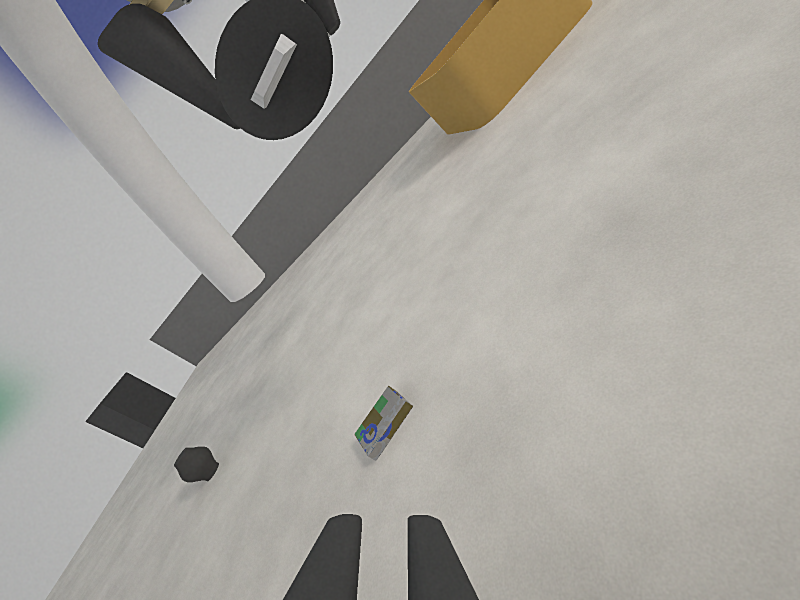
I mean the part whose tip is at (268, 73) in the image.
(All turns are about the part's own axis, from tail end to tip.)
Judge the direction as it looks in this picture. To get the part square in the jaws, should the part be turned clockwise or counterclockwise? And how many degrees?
16 deg clockwise

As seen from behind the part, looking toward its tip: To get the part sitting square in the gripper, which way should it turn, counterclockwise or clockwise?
counterclockwise
